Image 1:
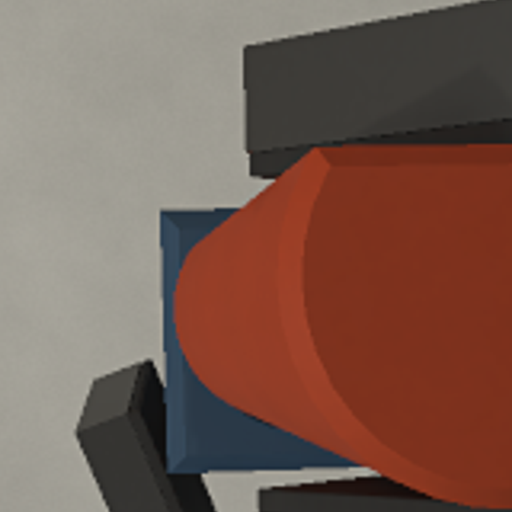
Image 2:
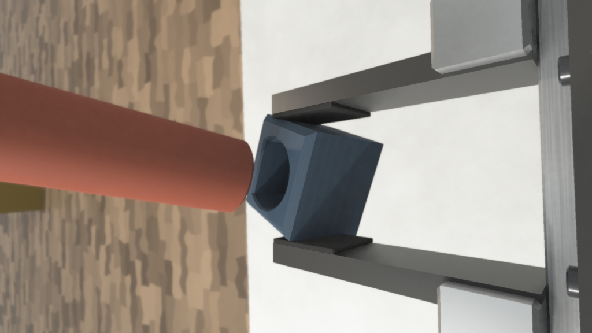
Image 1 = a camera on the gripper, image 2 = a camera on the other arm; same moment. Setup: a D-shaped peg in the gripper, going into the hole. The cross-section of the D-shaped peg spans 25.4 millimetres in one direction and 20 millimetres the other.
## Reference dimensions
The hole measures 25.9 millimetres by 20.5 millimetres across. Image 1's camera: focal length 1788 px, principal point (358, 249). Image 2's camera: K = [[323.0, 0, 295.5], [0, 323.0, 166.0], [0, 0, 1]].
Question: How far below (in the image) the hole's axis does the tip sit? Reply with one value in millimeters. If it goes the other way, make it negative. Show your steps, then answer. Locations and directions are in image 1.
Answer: Tip at (283, 308), hole at (304, 319)
Gap along the axis ≈ 10.5 mm
Pushed straight in, it lands at (283, 303)
Its miss has a component of 16.0 px toward the top of the picture
Scale that way ≈ 8.17 px/mm
Offset = 16.0 / 8.17 = 2.0 mm
Answer: -2.0
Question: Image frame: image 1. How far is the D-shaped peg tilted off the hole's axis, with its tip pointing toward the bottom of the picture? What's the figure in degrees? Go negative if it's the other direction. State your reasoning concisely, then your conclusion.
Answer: Tip at (283, 308)
50 mm back along its center line: (345, 299)
If it were straight, that would be at (281, 338)
The difference has a component of 38.7 px toward the top of the picture
At about 11.28 px/mm, that's 38.7 / 11.28 = 3.4 mm
Its tail end leans asin(3.4 / 50) = 4° that way, so its tip points toward the bottom of the picture
Answer: 4
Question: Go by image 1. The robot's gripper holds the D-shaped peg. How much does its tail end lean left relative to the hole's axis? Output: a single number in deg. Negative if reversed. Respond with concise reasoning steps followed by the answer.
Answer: Tip at (283, 308)
50 mm back along its center line: (345, 299)
If it were straight, that would be at (281, 338)
The difference has a component of 63.7 px right
At about 11.29 px/mm, that's 63.7 / 11.29 = 5.6 mm
Its tail end leans asin(5.6 / 50) = 6° that way, so its tip points left
Answer: -6
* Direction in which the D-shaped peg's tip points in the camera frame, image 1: [-0.15, 0.05, 0.99]
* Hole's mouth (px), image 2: (267, 173)
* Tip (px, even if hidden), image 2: (237, 176)
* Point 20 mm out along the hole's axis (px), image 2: (215, 169)
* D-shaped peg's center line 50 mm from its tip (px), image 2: (65, 140)
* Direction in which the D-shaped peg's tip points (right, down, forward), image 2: [0.81, 0.21, 0.55]
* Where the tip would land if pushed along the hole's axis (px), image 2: (263, 178)
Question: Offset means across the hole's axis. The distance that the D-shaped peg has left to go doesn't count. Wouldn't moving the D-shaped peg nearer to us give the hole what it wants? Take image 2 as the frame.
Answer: Yes
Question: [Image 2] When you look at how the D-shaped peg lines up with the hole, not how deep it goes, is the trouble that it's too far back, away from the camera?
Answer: Yes
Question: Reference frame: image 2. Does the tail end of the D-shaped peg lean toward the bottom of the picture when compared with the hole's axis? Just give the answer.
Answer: No
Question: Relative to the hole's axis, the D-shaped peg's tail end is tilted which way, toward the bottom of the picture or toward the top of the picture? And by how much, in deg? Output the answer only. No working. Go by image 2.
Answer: Up, 7 deg
